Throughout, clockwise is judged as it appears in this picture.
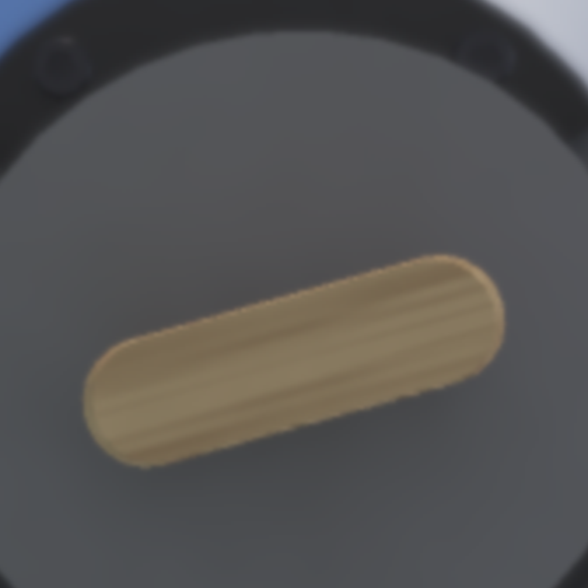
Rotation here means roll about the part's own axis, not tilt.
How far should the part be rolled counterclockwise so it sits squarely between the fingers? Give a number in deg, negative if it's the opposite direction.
-15
